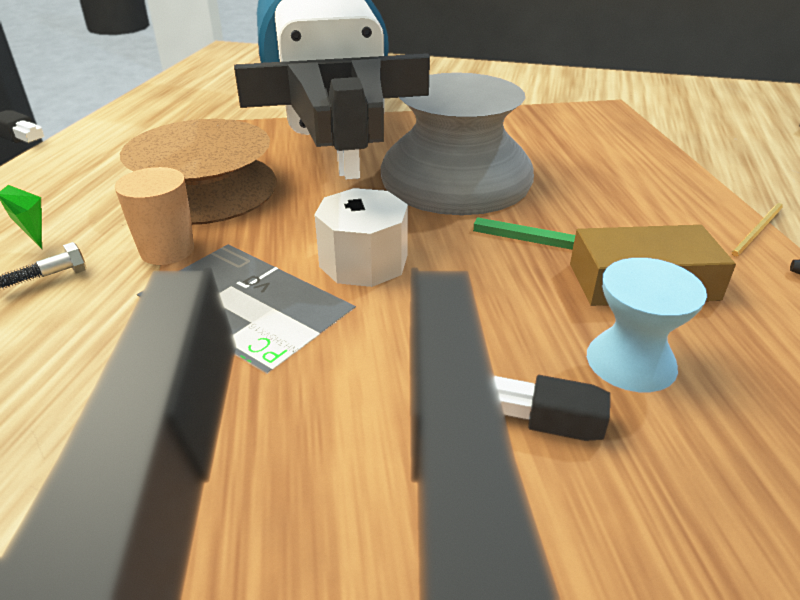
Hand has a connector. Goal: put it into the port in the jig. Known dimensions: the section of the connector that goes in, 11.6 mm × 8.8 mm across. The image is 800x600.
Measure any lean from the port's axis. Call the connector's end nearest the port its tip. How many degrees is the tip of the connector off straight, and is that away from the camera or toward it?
2°, away from the camera
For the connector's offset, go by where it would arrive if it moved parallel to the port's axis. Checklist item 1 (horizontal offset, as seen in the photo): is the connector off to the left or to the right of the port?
Left
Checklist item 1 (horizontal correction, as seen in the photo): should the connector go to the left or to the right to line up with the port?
Right
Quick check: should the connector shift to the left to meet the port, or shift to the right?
It should shift to the right.
